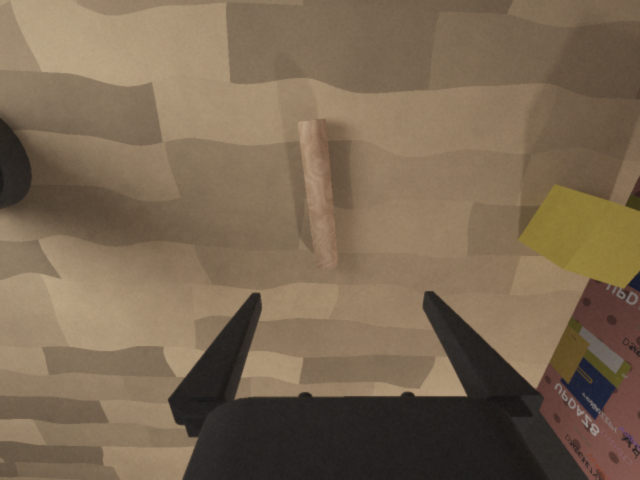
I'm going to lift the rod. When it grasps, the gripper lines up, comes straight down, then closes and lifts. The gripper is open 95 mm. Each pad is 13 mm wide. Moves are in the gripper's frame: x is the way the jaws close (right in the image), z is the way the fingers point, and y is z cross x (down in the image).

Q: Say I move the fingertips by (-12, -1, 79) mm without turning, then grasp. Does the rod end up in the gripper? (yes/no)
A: no

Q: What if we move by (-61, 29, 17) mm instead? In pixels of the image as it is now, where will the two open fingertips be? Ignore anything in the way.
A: (181, 321) and (319, 320)

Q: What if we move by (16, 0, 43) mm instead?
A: (295, 265) and (426, 263)

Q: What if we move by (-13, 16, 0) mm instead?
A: (242, 322) and (397, 321)

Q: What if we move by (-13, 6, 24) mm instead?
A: (250, 287) and (391, 286)

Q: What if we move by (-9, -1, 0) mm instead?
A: (245, 299) and (407, 297)

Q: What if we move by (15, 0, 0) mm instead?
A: (287, 300) and (449, 298)

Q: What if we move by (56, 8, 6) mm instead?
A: (354, 304) and (510, 303)

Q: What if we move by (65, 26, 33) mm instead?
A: (362, 301) and (493, 300)
